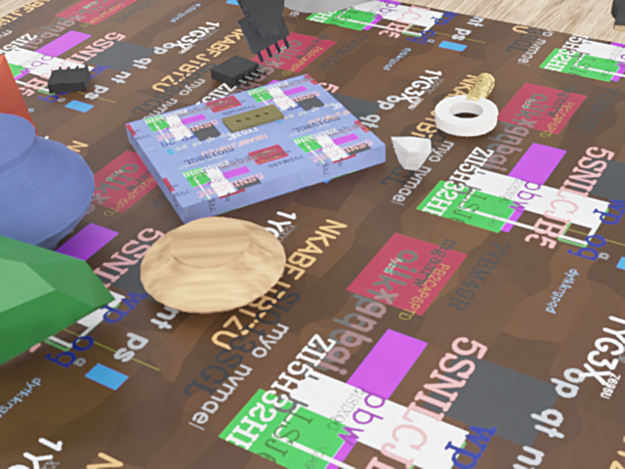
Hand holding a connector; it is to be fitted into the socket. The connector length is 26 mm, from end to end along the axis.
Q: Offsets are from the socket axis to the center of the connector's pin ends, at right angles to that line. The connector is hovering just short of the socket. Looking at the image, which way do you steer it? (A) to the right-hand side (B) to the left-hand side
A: B
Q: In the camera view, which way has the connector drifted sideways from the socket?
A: To the right
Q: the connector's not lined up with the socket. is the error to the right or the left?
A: to the right
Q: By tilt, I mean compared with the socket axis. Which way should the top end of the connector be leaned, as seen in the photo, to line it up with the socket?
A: Right
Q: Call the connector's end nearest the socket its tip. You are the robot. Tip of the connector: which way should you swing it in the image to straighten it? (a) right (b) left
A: b
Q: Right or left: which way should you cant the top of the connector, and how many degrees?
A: Right, 16 degrees
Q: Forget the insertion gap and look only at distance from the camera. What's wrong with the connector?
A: Too far from the camera.
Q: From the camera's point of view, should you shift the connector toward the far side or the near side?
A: The near side
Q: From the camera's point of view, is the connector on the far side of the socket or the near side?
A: The far side
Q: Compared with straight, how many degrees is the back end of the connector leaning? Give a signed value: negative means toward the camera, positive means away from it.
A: -8°
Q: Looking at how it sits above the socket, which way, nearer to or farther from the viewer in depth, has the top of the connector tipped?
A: Toward the viewer
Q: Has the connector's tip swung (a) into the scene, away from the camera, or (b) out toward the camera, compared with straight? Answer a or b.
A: a
